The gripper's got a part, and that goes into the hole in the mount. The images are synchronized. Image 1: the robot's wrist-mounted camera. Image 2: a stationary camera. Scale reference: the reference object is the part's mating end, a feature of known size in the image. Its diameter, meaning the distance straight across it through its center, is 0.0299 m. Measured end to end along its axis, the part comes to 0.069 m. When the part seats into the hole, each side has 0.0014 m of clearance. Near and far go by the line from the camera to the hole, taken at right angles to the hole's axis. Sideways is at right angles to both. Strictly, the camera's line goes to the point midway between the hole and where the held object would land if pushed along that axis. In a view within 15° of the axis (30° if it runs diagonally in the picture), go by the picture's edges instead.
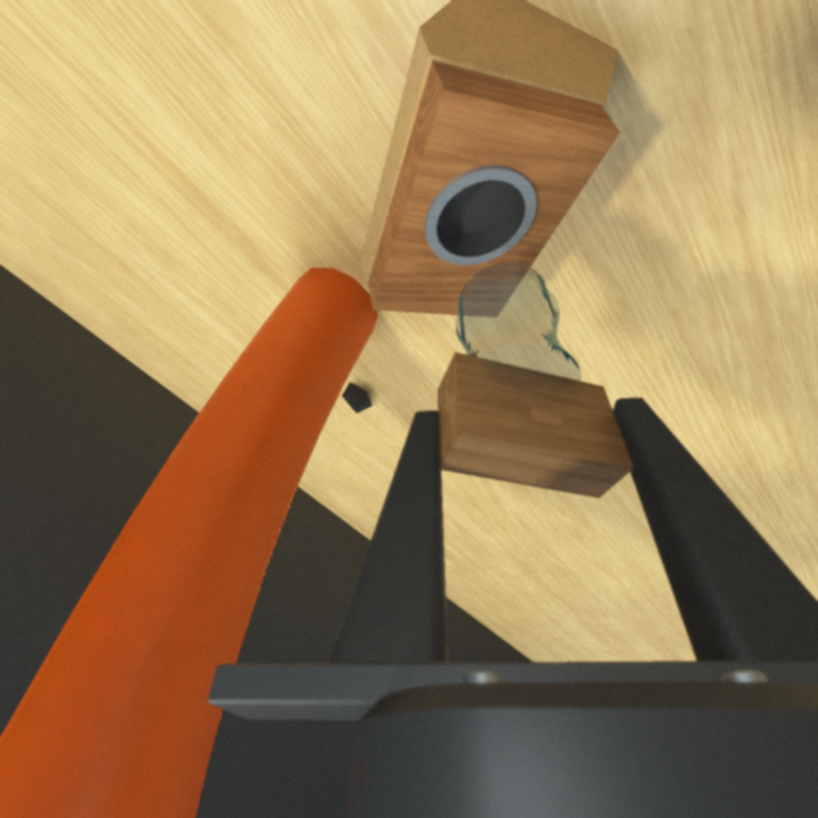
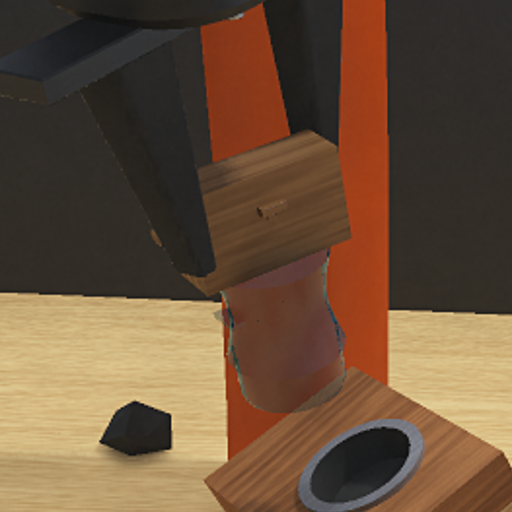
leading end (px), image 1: [502, 300]
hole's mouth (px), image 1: [480, 221]
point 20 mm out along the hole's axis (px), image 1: [495, 261]
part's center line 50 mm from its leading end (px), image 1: [523, 409]
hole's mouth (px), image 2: [359, 464]
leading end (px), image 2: [294, 384]
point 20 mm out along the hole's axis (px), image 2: [329, 414]
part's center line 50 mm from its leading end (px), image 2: [262, 230]
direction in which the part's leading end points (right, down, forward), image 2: [0.05, 0.78, 0.62]
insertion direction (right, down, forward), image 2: [0.35, 0.72, 0.60]
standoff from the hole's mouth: 31.2 mm
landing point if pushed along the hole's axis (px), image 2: [342, 462]
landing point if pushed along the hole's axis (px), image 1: [479, 237]
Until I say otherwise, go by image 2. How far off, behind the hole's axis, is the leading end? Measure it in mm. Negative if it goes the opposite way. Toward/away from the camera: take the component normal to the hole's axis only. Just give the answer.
5.8
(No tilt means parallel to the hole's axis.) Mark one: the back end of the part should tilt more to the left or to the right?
left
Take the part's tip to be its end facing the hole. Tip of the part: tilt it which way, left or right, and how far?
17° to the right
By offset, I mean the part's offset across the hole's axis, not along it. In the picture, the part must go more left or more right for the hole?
More right
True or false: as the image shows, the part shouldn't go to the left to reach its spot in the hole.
True
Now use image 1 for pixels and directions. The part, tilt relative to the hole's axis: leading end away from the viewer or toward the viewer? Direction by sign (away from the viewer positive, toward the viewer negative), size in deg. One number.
17
